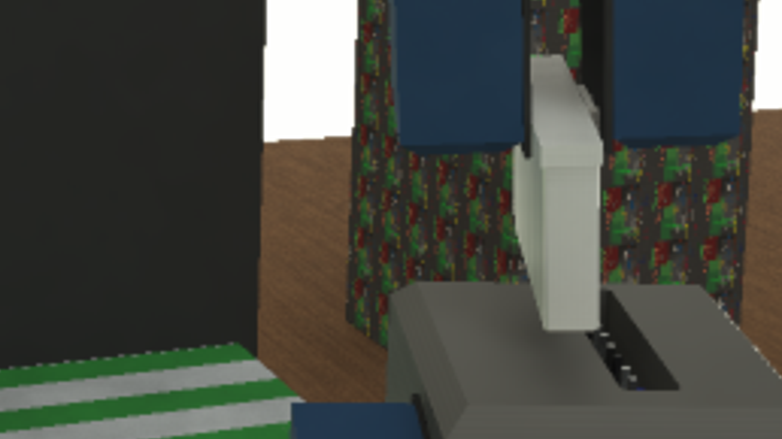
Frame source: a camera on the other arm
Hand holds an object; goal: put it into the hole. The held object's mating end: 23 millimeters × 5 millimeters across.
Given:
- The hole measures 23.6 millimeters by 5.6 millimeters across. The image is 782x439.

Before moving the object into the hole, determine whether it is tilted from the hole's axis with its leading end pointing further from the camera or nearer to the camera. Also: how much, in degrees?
further, 6°

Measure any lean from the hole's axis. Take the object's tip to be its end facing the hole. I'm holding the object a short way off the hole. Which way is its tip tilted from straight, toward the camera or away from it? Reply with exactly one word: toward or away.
away

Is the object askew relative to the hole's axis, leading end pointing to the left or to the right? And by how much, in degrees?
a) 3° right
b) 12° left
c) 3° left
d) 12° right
a

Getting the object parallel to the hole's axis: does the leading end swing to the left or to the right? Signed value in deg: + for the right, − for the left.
-3

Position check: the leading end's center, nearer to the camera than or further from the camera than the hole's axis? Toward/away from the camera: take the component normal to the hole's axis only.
further

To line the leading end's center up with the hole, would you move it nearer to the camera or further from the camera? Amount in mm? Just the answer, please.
nearer, 3 mm

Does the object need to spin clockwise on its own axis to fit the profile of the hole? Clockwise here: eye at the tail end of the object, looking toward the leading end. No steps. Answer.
no

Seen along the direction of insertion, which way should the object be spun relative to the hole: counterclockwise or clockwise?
It should be spun counterclockwise.

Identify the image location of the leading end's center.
[553, 276]

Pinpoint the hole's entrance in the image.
[615, 335]

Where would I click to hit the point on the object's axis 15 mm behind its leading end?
[552, 135]

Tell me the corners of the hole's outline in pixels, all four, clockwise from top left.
[557, 288], [610, 289], [683, 390], [621, 390]

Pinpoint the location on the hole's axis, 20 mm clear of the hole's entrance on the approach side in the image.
[629, 137]

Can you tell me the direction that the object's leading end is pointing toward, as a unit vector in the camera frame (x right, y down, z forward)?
[0.07, 0.96, 0.25]

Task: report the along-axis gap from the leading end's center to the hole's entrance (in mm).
4 mm

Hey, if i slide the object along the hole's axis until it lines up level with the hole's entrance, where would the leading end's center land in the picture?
[551, 314]
